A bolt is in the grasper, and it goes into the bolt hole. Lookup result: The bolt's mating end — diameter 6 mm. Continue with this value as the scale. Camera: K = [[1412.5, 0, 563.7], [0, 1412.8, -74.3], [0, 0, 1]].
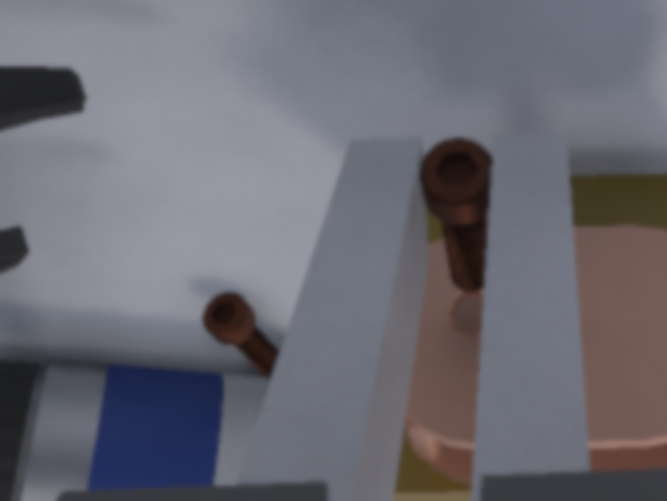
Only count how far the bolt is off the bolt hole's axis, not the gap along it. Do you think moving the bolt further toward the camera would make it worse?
No

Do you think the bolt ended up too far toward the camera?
No

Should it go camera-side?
Yes.
